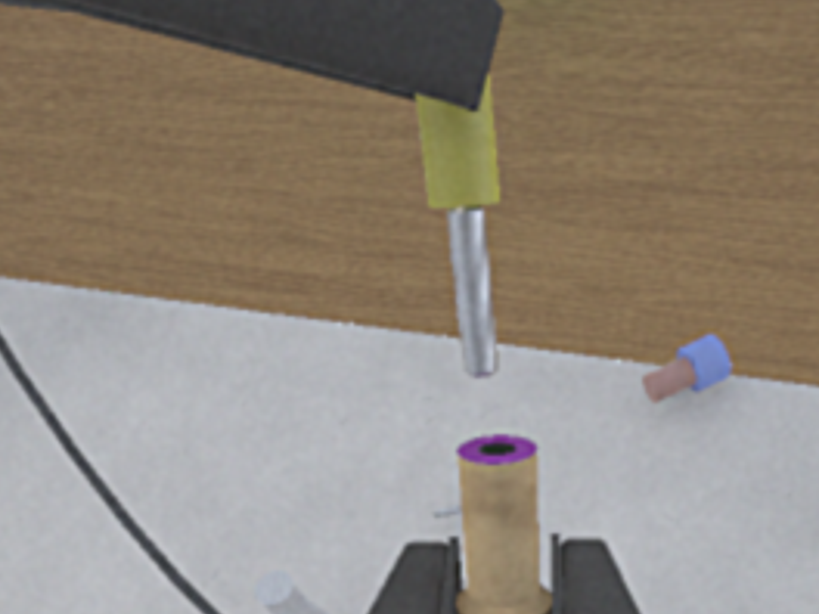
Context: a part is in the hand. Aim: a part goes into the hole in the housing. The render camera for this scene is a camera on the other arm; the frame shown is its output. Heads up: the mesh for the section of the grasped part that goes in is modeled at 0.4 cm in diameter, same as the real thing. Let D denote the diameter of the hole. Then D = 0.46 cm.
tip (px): (482, 374)
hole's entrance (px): (497, 449)
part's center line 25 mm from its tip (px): (457, 130)
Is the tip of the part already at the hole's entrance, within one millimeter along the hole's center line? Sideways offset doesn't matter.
no
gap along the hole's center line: 8.1 mm
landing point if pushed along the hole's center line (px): (485, 441)
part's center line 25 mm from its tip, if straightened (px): (468, 130)
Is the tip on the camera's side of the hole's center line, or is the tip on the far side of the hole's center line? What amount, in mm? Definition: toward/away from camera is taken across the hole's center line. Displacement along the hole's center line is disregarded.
far side, 2.7 mm
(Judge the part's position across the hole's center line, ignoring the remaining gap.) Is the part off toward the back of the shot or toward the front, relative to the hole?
Toward the back
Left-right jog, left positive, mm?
-1.3 mm
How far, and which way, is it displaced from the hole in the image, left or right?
1.3 mm left
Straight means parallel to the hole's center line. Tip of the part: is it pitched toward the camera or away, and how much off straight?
Toward, 4°
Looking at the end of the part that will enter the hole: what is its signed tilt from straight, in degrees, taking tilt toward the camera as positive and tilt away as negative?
4°
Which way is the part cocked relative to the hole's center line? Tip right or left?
right
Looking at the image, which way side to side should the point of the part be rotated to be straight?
Left
